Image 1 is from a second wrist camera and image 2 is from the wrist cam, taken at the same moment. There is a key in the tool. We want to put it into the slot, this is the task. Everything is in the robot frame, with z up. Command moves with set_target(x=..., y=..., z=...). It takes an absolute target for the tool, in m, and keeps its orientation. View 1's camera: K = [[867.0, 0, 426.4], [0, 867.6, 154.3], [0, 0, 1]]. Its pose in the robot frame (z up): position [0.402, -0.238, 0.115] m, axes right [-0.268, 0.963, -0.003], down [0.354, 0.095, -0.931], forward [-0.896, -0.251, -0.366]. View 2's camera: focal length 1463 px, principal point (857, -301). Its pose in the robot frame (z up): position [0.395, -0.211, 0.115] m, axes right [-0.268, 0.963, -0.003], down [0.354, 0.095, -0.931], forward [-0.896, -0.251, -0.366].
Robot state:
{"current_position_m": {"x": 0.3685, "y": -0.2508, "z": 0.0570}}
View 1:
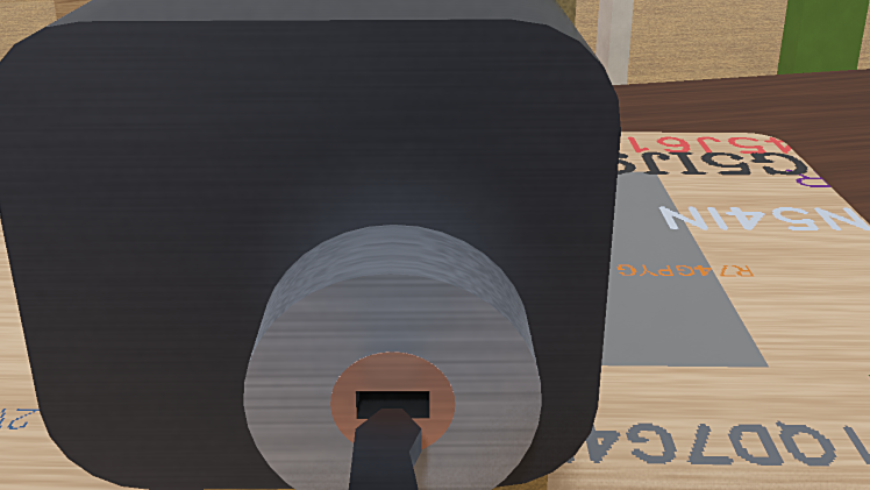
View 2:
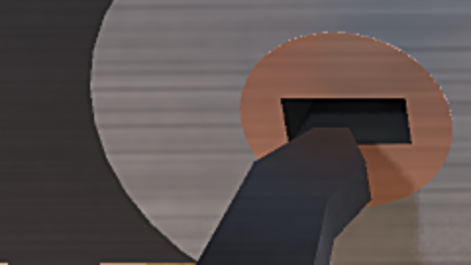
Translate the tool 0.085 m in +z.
set_target(x=0.3685, y=-0.2508, z=0.1420)
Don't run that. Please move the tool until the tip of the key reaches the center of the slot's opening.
set_target(x=0.3663, y=-0.2514, z=0.0570)
